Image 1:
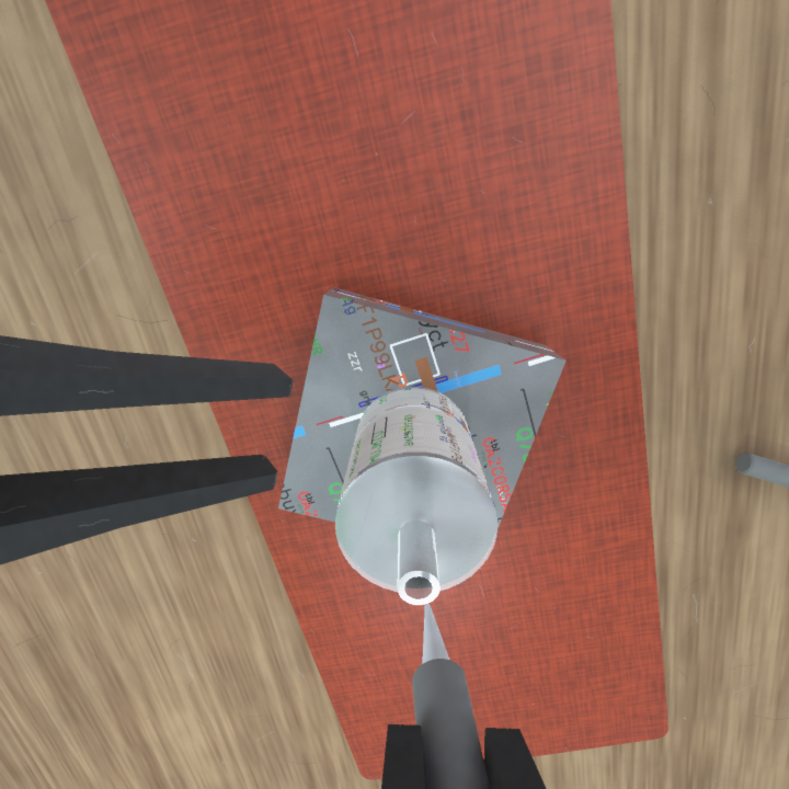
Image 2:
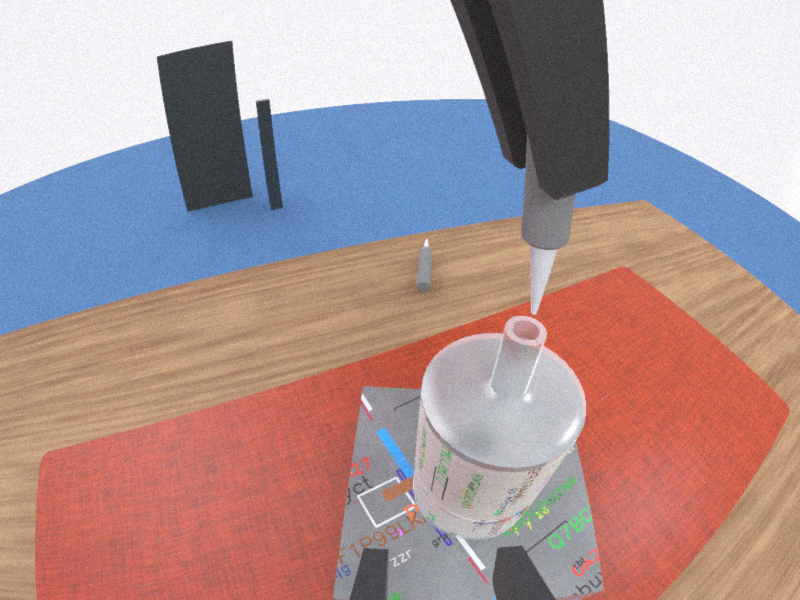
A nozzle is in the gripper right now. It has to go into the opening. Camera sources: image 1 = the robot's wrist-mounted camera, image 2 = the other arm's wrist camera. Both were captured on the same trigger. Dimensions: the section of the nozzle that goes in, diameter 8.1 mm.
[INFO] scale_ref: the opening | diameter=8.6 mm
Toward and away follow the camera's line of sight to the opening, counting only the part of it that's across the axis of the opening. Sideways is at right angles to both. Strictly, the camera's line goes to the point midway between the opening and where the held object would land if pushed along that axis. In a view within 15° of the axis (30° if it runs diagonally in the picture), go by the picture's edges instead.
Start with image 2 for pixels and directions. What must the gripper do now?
Tilt the nozzle's tail end 5° to the right, pivoting on its tip. Move the nozzle 0.7 mm to the left and 3.8 mm toward the viewer. Then push it straight in.
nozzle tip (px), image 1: (427, 606)
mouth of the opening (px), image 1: (418, 588)
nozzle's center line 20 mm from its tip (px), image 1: (436, 662)
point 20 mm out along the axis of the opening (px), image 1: (420, 644)
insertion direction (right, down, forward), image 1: [0.02, -0.33, 0.95]
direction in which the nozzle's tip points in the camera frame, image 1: [-0.04, -0.25, 0.97]
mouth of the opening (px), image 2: (526, 330)
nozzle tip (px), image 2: (533, 312)
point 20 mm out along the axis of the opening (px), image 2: (541, 274)
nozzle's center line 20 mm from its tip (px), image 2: (542, 253)
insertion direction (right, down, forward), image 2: [-0.01, 0.78, 0.63]
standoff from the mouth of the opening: 4.1 mm
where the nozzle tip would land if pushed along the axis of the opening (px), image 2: (530, 322)
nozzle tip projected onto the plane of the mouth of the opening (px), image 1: (426, 595)

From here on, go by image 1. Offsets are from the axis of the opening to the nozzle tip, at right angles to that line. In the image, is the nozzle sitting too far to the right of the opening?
Yes

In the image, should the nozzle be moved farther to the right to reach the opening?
No
